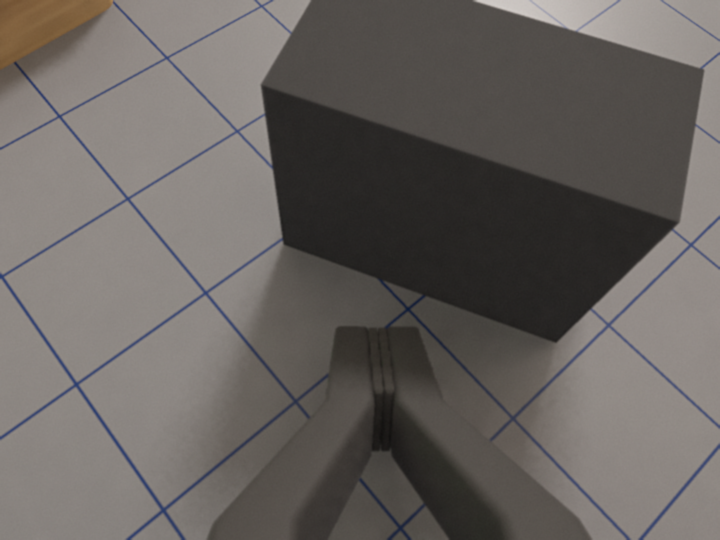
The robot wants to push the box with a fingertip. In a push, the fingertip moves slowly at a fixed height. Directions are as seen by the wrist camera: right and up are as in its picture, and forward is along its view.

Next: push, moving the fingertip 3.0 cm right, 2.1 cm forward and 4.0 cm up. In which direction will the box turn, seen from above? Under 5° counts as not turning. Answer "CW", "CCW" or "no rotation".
CCW

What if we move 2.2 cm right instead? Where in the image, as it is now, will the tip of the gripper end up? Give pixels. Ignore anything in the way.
(475, 355)

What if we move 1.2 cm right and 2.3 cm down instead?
(428, 461)

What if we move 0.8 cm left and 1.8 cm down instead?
(341, 437)

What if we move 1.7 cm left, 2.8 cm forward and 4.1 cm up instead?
(309, 186)

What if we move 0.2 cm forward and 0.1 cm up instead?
(375, 350)
